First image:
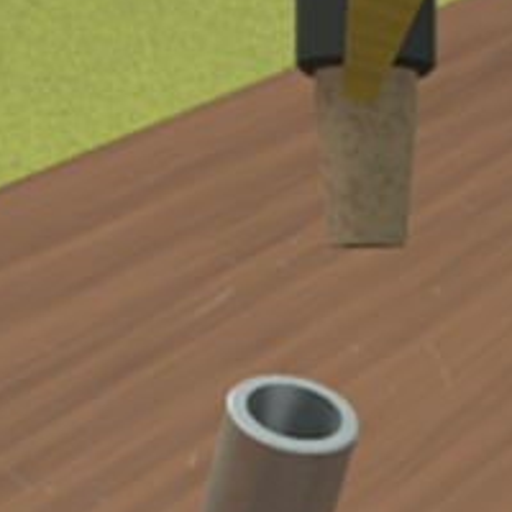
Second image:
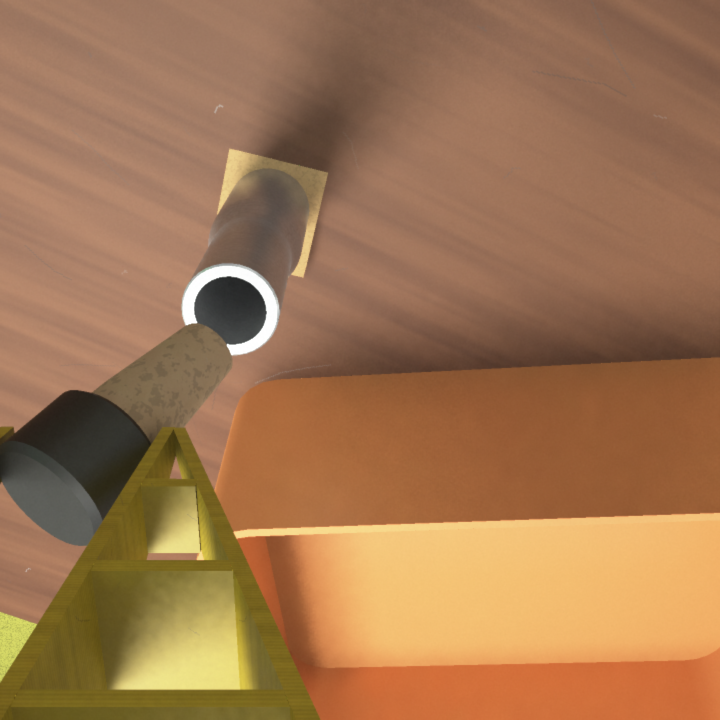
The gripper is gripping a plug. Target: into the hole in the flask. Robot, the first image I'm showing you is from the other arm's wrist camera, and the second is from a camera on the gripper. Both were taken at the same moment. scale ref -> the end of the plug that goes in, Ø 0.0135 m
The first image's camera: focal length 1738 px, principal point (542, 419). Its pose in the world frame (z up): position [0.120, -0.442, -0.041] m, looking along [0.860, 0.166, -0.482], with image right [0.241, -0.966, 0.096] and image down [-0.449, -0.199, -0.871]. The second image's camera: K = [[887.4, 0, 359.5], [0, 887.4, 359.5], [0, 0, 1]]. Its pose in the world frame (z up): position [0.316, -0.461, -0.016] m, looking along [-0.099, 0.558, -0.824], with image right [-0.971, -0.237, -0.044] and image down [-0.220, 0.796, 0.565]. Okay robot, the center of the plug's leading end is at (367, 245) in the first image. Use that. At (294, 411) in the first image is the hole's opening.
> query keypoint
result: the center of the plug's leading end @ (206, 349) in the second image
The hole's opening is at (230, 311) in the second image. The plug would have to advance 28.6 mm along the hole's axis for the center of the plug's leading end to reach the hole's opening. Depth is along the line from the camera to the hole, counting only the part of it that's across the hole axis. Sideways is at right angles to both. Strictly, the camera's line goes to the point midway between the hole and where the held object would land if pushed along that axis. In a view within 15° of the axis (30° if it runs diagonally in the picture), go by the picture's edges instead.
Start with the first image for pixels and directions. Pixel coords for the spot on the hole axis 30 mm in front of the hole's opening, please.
(343, 229)
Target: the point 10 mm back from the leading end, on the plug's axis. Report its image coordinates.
(366, 171)
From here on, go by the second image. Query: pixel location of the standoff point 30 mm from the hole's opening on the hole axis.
(206, 373)
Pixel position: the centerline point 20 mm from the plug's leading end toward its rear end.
(125, 425)
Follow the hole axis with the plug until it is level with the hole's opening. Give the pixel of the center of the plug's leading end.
(229, 292)
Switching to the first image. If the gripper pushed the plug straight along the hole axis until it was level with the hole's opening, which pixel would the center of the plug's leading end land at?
(320, 418)
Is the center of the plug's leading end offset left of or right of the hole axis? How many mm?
4 mm right
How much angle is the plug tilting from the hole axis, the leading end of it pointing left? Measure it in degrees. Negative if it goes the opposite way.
-15.6
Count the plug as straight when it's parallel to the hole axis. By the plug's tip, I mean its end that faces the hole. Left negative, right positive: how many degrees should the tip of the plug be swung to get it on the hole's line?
-15.6°
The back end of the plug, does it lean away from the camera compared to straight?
Yes
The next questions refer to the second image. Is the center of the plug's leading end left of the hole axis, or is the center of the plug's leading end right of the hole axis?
left
